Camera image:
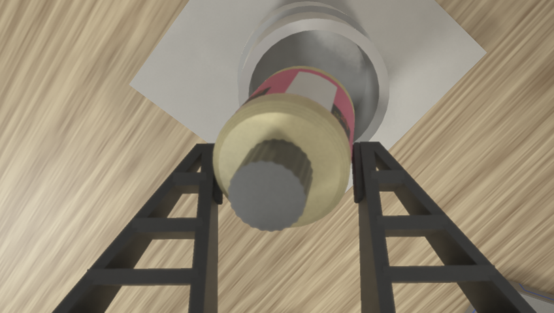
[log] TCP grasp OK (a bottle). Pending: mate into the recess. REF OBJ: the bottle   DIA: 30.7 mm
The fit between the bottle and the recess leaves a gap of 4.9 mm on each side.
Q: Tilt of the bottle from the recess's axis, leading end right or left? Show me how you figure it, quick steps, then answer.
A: Leading end at [303, 115]
50 mm back along its center line: [269, 190]
If it were straight, that would be at [317, 193]
The difference has a component of 46.1 px left
At about 5.06 px/mm, that's 46.1 / 5.06 = 9.1 mm
Its tail end leans asin(9.1 / 50) = 10° that way, so its leading end points right
Final answer: Right

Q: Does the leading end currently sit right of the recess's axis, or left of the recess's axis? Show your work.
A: Leading end at [303, 115], recess at [313, 97]
Gap along the axis ≈ 6.6 mm
Pushed straight in, it lands at [301, 109]
Its miss has a component of 14.3 px left
Scale that way ≈ 3.21 px/mm
Offset = 14.3 / 3.21 = 4.5 mm
Final answer: Left

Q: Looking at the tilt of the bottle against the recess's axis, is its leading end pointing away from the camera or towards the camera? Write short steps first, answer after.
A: Leading end at [303, 115]
50 mm back along its center line: [269, 190]
If it were straight, that would be at [317, 193]
The difference has a component of 11.2 px towards the camera
At about 4.51 px/mm, that's 11.2 / 4.51 = 2.5 mm
Its tail end leans asin(2.5 / 50) = 3° that way, so its leading end points away from the camera
Final answer: Away

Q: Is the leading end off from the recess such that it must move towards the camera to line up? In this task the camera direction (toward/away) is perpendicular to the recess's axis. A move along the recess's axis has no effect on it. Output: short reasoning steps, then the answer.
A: Leading end at [303, 115], recess at [313, 97]
Gap along the axis ≈ 6.6 mm
Pushed straight in, it lands at [301, 109]
Its miss has a component of 8.8 px away from the camera
Scale that way ≈ 3.08 px/mm
Offset = 8.8 / 3.08 = 2.9 mm
Final answer: Yes
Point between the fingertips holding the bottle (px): [287, 145]
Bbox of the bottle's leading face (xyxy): [259, 71, 347, 156]
